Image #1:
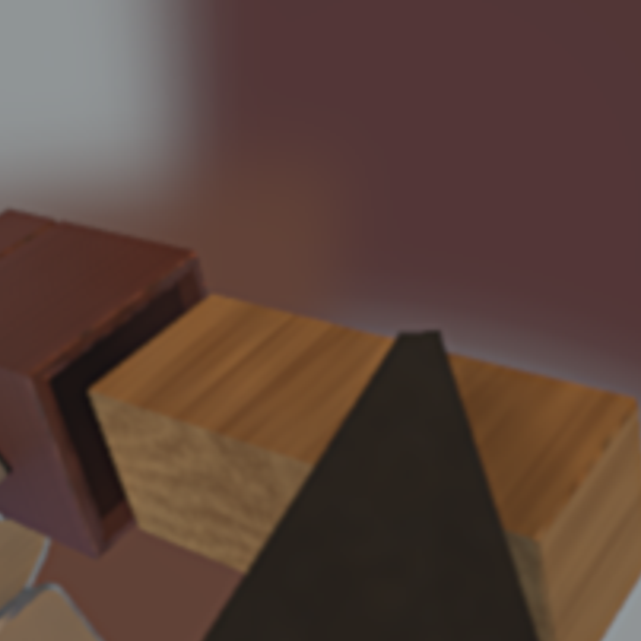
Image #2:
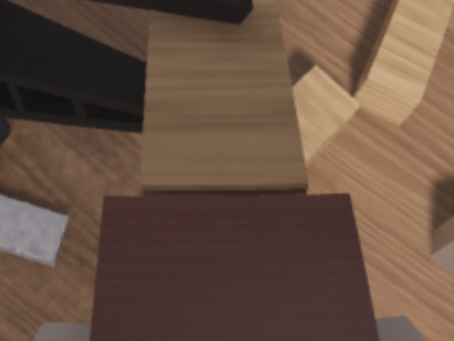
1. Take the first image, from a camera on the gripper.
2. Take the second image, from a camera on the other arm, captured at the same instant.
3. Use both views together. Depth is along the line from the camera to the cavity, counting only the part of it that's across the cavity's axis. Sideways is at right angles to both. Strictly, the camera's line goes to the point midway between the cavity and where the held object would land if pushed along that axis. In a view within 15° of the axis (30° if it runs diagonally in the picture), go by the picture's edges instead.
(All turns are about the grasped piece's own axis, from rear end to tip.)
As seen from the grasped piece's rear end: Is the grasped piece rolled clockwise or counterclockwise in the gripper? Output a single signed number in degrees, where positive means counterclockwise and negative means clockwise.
8
